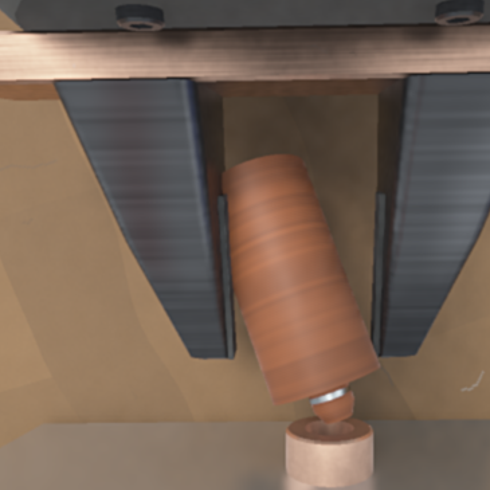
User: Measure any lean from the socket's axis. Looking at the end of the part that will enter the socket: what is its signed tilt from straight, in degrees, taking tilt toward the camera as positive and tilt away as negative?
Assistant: 8°
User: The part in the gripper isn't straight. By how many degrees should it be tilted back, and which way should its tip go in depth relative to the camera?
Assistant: 8°, tip away from the camera
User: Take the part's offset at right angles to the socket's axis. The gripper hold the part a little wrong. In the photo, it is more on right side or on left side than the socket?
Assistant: Right side
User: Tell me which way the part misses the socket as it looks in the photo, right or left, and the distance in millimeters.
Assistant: Right, 1.7 millimeters
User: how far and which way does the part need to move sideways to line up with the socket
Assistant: 1.7 mm left
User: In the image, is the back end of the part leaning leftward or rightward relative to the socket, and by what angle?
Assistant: Leftward, 20°
